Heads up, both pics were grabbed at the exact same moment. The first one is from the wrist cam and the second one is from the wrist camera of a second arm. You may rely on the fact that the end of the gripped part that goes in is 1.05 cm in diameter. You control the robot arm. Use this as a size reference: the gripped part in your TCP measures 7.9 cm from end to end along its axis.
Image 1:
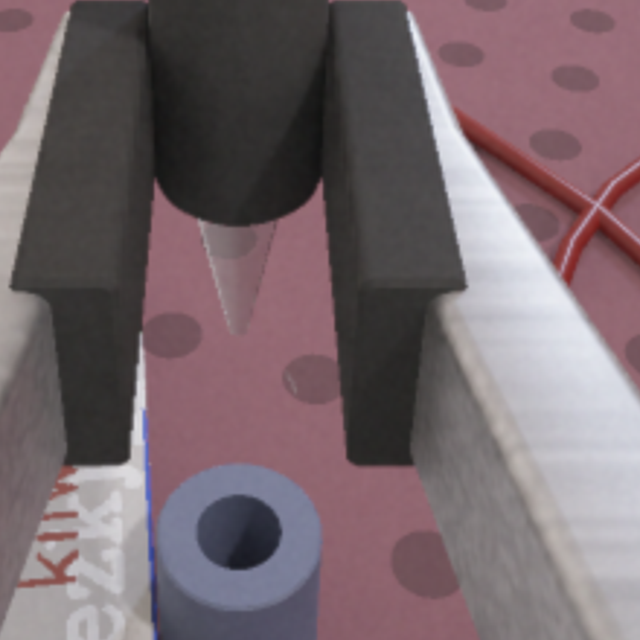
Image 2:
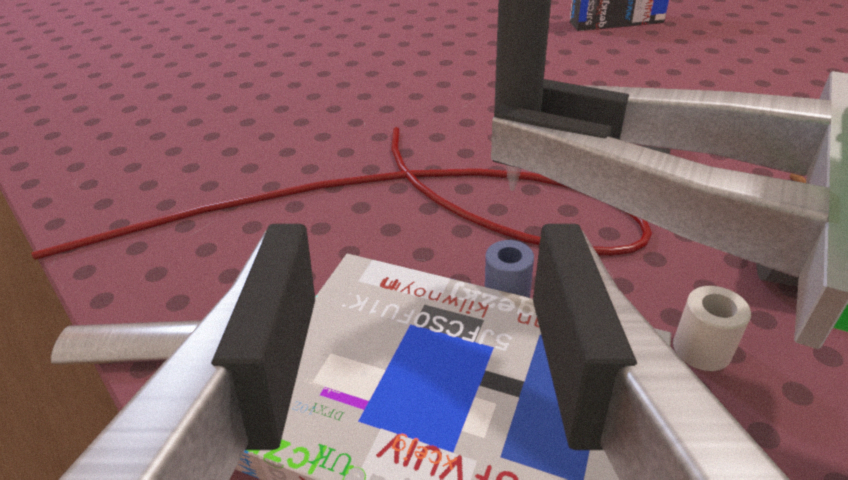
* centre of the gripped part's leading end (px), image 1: (238, 329)
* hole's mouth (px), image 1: (238, 531)
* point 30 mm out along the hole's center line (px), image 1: (238, 369)
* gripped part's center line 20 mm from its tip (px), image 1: (238, 193)
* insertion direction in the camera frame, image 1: [0.00, 0.84, 0.54]
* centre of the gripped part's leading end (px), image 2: (512, 189)
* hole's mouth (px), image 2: (509, 255)
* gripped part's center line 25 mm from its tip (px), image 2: (515, 135)
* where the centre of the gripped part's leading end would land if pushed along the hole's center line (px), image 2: (508, 254)
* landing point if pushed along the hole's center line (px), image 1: (238, 525)
